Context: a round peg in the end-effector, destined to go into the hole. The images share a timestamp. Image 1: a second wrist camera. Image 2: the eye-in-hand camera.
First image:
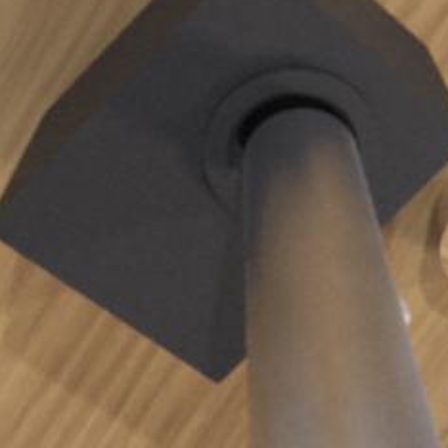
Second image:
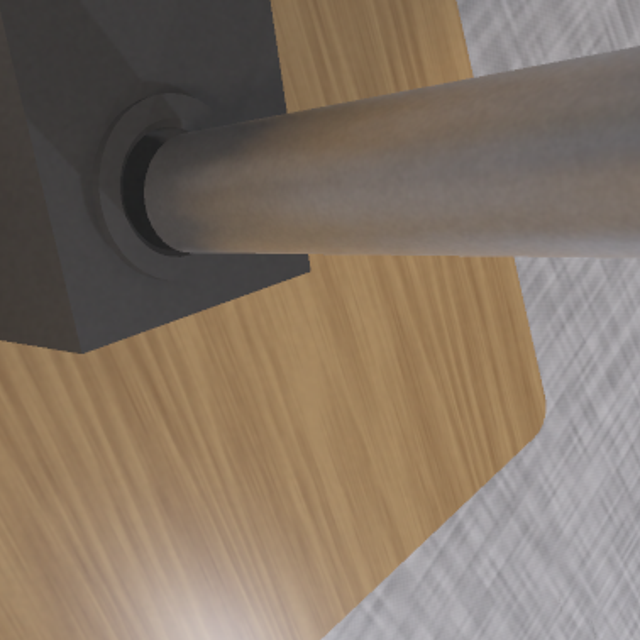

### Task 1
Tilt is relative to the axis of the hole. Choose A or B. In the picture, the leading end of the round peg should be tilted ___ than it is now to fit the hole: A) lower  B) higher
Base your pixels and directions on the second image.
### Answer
A
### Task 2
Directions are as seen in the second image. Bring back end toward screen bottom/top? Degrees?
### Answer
Toward screen top, 2°
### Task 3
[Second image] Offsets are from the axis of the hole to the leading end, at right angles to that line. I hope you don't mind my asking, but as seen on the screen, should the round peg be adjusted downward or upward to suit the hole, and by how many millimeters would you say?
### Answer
Upward, 1.2 mm
